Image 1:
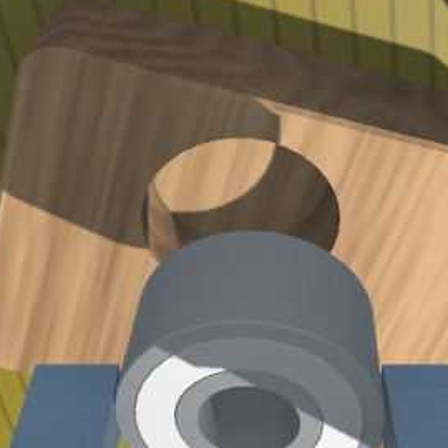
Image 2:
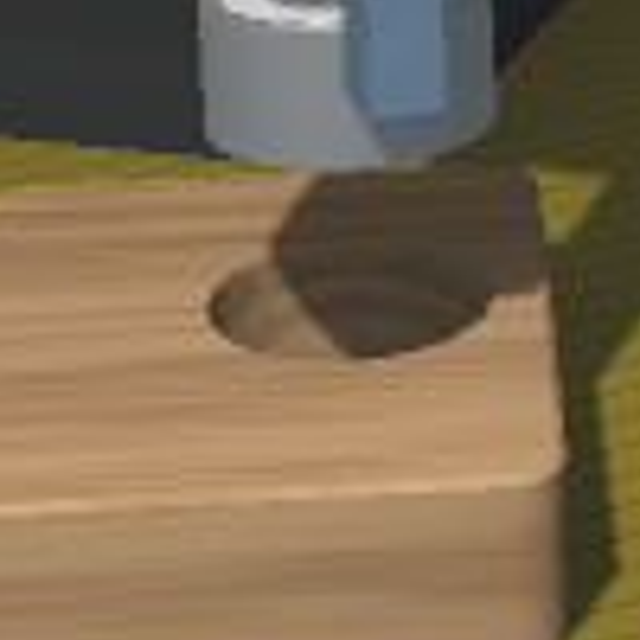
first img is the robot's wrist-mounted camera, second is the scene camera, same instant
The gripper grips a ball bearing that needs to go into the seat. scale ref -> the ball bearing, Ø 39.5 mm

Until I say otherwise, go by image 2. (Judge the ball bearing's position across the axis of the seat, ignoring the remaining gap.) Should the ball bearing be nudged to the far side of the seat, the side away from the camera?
Yes
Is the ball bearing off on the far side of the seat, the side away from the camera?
No
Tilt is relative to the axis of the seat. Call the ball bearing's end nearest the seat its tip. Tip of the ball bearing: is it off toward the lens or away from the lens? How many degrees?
Toward the lens, 3.1°
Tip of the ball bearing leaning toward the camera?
Yes
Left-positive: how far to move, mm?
1.1 mm
